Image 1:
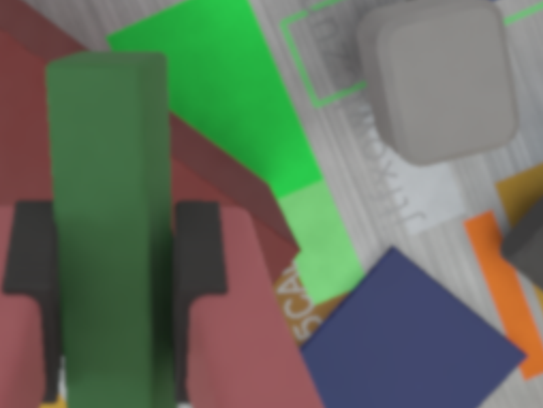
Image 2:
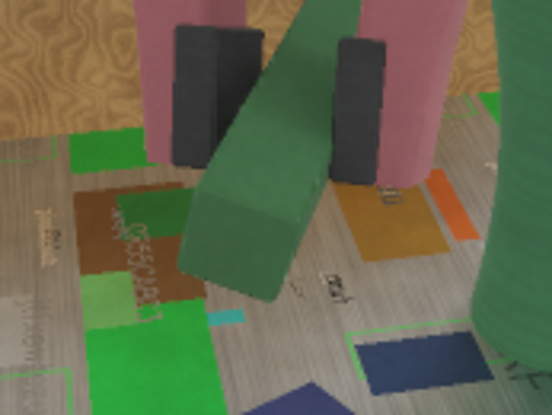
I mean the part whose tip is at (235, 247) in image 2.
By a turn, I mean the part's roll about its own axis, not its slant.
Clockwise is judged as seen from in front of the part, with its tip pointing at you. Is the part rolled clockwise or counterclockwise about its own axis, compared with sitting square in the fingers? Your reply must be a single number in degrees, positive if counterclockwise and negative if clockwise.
-17
